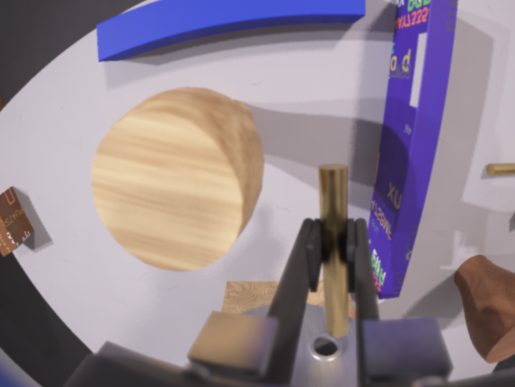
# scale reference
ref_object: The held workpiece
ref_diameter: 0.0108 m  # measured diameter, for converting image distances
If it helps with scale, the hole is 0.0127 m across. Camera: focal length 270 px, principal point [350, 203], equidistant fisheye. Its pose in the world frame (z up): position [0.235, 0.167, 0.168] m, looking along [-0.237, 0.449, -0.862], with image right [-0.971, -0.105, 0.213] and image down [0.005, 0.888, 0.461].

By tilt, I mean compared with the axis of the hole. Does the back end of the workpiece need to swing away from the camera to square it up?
No

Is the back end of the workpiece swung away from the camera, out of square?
Yes

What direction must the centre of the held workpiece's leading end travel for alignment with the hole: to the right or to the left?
Left

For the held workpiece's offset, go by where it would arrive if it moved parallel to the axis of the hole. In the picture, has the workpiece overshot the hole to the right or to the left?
It has overshot to the right.

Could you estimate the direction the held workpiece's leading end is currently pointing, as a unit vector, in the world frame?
[-0.07, 0.99, 0.15]

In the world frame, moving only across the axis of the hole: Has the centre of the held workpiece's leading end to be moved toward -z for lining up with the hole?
No

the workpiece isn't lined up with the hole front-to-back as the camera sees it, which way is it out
back, away from the camera

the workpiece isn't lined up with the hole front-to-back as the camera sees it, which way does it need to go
forward, toward the camera

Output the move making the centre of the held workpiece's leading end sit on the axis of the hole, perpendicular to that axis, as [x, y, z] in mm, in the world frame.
[6.3, 0.0, 4.5]

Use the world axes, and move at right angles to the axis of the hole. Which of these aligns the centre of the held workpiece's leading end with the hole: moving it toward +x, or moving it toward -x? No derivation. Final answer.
+x

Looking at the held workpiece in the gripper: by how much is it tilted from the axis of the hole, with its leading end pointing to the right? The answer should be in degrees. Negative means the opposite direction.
+6

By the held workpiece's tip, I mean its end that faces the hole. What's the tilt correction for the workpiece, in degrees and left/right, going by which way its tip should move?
6° left

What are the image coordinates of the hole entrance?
[325, 345]

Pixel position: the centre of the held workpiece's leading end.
[337, 329]

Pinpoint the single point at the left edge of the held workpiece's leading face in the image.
[326, 329]

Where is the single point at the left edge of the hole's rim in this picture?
[313, 344]

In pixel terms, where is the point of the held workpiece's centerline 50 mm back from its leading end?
[334, 241]

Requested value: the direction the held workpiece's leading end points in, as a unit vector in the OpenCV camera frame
[0.00, 0.94, 0.33]

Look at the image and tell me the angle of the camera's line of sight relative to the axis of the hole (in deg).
33°

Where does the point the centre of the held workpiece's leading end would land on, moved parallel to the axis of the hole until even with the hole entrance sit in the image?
[336, 337]

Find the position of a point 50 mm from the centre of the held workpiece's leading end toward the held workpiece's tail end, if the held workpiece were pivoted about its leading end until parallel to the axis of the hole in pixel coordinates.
[347, 250]

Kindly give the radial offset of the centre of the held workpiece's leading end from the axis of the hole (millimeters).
7.7 mm
